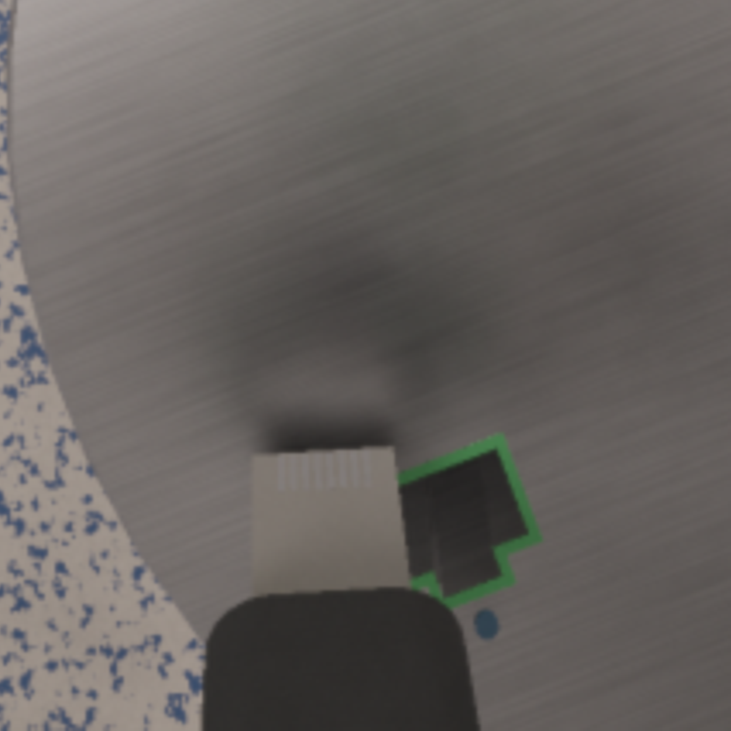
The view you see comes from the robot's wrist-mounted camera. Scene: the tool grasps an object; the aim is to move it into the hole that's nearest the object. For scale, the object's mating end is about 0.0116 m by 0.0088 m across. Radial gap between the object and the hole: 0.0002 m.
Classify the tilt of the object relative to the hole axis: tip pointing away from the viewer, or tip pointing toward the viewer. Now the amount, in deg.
toward, 10°

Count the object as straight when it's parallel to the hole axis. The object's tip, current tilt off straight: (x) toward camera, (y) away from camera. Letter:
x

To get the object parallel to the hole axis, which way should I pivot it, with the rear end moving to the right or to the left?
left

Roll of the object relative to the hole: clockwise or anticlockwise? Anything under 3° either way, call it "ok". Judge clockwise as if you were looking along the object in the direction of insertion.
clockwise

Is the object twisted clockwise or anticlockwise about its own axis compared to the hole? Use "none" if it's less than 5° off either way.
clockwise

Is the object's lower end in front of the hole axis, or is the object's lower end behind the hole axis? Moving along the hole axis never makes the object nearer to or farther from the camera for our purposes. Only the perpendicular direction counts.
in front

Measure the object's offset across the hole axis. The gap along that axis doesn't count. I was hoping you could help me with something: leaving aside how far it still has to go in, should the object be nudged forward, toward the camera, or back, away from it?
back
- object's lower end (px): (325, 487)
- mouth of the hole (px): (446, 515)
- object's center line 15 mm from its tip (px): (335, 664)
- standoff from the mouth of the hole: 2.1 mm
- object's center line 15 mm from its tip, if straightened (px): (320, 625)
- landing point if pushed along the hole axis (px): (325, 471)
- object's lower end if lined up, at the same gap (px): (448, 533)
